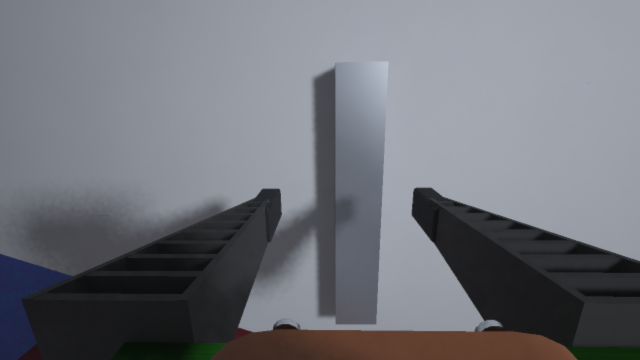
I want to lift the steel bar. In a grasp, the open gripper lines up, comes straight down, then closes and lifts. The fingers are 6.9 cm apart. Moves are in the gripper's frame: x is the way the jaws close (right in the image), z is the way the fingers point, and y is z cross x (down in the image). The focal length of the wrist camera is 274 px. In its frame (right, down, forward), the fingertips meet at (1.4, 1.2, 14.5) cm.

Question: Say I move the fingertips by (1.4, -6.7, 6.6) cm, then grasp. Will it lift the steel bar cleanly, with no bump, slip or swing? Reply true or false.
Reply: false

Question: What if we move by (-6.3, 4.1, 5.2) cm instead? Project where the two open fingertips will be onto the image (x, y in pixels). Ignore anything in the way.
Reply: (213, 230) and (303, 230)

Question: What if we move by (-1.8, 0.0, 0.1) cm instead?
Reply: (248, 202) and (377, 201)

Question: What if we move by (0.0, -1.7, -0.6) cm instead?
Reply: (277, 174) and (418, 173)

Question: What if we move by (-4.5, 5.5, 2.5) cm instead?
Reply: (224, 267) and (326, 267)
